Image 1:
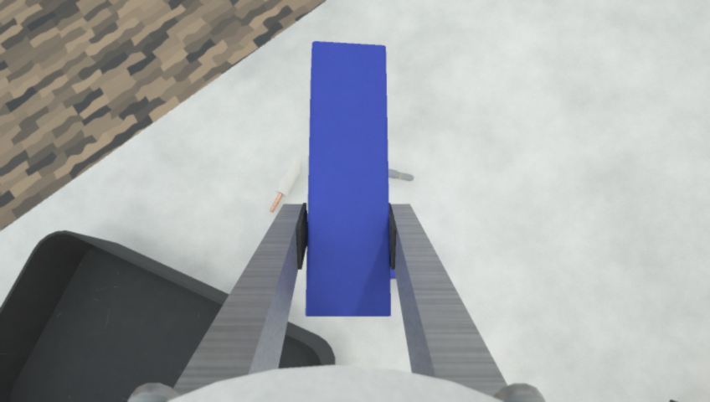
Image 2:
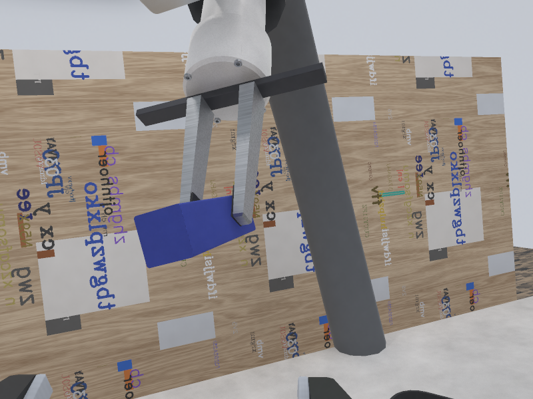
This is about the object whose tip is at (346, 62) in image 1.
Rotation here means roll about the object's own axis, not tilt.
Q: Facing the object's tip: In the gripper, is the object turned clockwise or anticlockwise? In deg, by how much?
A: 6 degrees anticlockwise
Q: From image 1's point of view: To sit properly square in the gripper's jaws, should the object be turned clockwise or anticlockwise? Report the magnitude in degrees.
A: 6 degrees anticlockwise
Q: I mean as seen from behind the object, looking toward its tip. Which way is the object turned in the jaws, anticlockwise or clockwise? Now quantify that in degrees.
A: 6 degrees clockwise
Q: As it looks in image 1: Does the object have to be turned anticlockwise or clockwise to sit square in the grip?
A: anticlockwise
